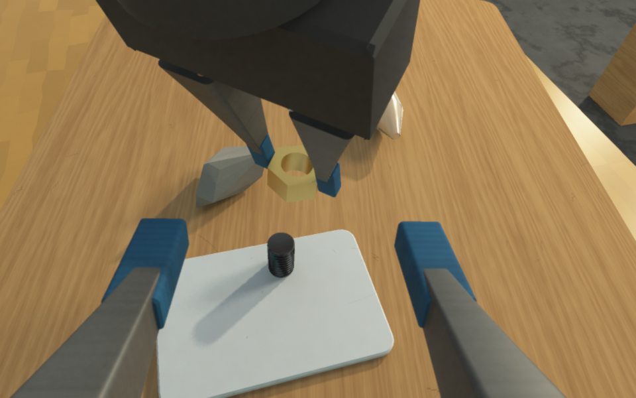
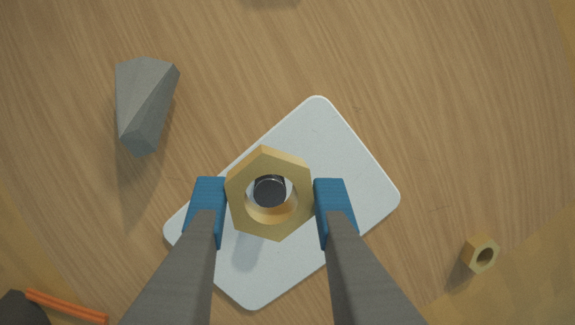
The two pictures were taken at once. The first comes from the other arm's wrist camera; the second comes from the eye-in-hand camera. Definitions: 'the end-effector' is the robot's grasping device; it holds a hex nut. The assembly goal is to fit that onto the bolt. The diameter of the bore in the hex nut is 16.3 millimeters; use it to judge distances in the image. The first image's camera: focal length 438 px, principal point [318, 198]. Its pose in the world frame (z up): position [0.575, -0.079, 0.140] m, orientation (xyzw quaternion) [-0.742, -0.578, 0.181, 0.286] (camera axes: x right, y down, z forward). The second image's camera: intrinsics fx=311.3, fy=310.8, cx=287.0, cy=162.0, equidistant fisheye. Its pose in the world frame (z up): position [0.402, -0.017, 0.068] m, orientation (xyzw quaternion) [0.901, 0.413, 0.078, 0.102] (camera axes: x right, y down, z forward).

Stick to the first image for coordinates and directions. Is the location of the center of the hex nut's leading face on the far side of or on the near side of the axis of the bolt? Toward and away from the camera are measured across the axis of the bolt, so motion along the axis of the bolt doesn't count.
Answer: Far side

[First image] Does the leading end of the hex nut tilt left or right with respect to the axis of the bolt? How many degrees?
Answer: Left, 2.8°
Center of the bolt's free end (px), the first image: [281, 243]
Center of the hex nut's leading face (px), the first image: [295, 181]
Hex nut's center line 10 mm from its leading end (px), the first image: [296, 169]
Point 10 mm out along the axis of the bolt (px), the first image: [281, 232]
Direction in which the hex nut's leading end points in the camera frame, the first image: [-0.11, 0.61, 0.78]
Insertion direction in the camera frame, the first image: [-0.06, 0.63, 0.77]
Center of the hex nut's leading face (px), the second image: [268, 185]
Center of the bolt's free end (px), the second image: [269, 194]
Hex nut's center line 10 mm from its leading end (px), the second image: [270, 196]
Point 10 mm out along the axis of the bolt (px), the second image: [270, 202]
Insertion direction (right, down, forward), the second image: [-0.06, -0.25, 0.97]
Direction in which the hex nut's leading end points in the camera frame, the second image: [-0.11, -0.25, 0.96]
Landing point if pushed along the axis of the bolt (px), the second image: [268, 160]
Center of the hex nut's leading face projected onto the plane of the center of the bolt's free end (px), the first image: [293, 222]
